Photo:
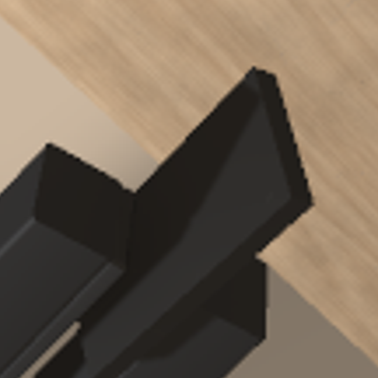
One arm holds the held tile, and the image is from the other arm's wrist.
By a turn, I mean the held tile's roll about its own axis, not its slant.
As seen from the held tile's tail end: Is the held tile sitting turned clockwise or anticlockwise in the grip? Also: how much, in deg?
clockwise, 20 degrees
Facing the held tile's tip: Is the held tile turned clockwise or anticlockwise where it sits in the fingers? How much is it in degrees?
anticlockwise, 20 degrees
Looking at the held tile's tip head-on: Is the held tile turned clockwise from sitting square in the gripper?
no
